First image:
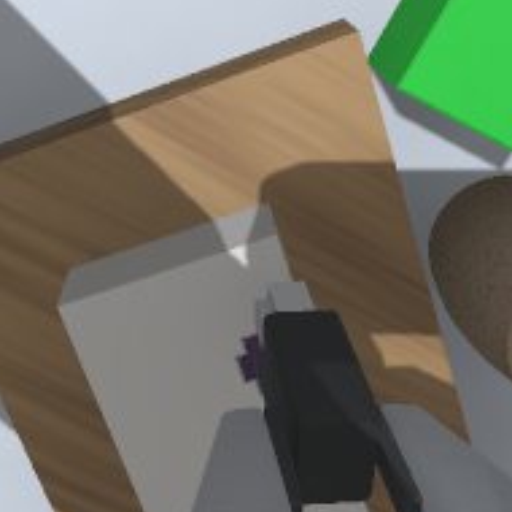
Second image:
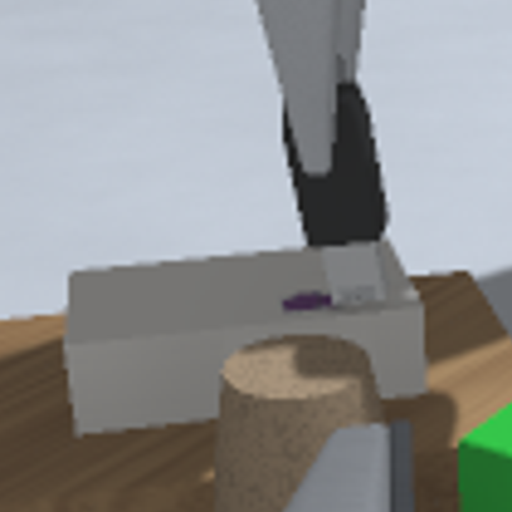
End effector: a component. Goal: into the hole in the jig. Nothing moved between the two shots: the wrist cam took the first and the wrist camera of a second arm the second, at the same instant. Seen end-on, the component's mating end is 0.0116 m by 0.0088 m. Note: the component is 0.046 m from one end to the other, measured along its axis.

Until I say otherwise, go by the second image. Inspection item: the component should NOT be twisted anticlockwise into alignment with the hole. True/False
False
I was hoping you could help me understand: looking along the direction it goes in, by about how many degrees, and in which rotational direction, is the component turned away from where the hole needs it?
18° clockwise
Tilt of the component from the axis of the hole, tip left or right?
Right
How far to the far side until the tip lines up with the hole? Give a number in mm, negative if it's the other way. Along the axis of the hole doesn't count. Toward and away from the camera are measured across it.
5
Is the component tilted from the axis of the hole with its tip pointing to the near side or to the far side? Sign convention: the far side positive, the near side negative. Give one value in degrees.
3
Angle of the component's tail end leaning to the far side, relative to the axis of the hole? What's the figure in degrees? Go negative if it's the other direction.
-3
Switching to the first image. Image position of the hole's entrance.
(269, 360)
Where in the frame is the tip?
(284, 309)
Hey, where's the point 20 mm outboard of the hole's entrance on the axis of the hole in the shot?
(278, 409)
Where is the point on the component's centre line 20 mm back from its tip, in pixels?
(304, 367)
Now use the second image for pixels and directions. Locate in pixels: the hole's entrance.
(310, 303)
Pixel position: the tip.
(361, 295)
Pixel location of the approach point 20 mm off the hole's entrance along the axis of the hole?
(305, 216)
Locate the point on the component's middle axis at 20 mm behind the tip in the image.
(344, 211)
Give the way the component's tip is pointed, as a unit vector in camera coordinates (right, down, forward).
[0.18, 0.88, 0.45]
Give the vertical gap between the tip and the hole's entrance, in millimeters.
3
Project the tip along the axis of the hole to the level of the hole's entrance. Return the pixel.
(362, 308)
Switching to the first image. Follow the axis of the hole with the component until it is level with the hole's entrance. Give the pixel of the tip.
(283, 303)
